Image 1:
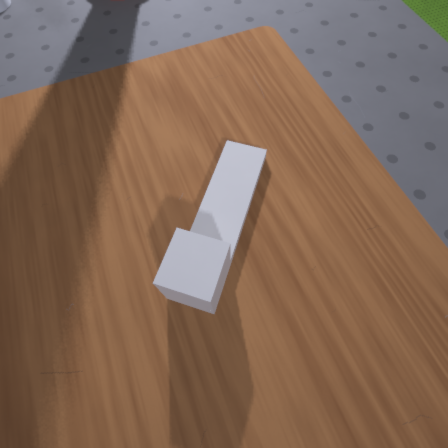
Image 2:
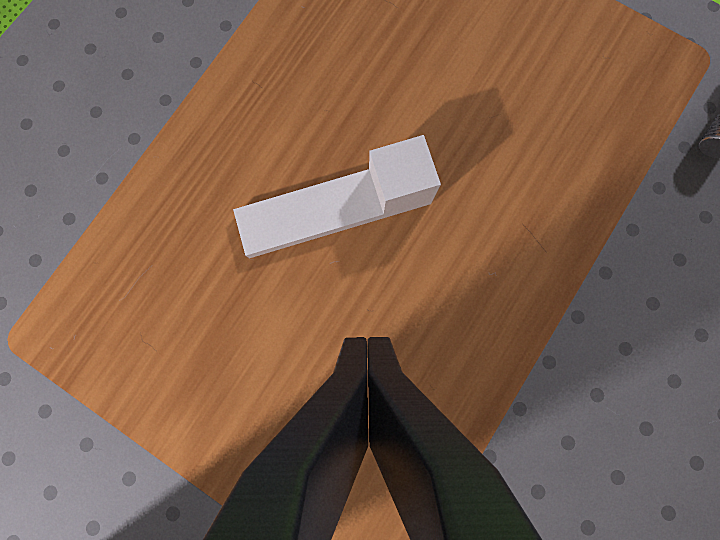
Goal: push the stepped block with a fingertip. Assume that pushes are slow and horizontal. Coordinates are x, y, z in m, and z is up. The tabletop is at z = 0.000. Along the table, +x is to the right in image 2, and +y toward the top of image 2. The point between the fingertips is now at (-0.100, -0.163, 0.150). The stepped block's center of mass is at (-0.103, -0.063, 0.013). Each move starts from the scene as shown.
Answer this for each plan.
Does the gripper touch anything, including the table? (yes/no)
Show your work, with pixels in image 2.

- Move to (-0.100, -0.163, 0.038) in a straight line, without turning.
Path of the gripper's tip: (367, 373) to (367, 352)
Height above the table: 0.150 m to 0.038 m
Nothing is in the way.
Answer: no

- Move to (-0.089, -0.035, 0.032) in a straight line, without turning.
Path of the gripper's tip: (367, 373) to (383, 139)
Height above the table: 0.150 m to 0.032 m
After 0.157 m, a finger hits the stepped block at (392, 170).
Answer: yes

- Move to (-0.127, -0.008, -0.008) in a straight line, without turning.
Path of the gripper's tip: (367, 373) to (328, 128)
Height above the table: 0.150 m to -0.008 m
After 0.205 m, a finger hits the table at (338, 154).
Answer: yes

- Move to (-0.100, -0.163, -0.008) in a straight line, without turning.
Path of the gripper's tip: (367, 373) to (367, 348)
Height above the table: 0.150 m to -0.008 m
After 0.146 m, a finger hits the table at (376, 365).
Answer: yes
